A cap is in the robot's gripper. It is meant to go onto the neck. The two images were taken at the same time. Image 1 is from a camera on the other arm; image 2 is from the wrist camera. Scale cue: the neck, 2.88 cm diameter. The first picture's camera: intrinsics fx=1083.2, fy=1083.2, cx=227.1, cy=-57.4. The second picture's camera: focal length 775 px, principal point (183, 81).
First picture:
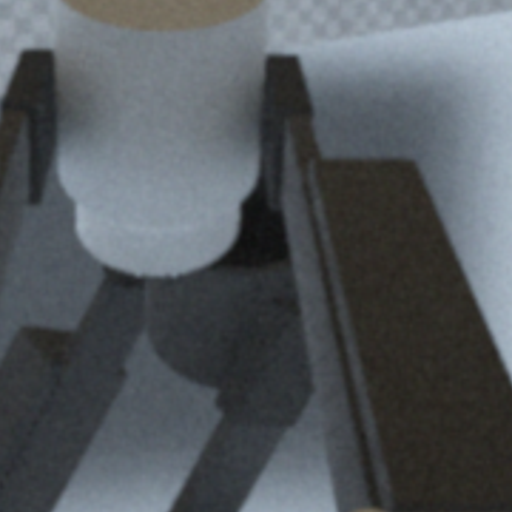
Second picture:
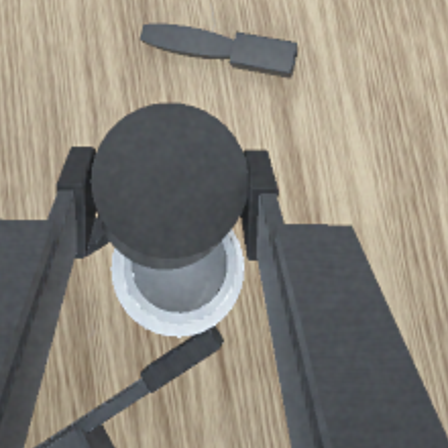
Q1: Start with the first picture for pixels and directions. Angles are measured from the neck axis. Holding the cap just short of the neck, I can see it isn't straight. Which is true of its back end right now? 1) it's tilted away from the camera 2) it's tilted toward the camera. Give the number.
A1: 1
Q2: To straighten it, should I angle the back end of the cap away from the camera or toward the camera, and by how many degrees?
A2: Toward the camera, 2 degrees
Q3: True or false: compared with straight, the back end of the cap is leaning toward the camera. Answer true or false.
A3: false
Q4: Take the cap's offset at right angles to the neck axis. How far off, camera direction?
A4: 5.5 mm too far from the camera.
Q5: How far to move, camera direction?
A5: 5.5 mm toward the camera.
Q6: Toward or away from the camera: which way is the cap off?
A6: Away from the camera
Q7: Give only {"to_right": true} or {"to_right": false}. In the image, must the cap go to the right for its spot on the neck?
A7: {"to_right": false}
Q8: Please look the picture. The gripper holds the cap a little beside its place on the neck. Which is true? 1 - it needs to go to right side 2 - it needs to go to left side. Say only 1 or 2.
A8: 2
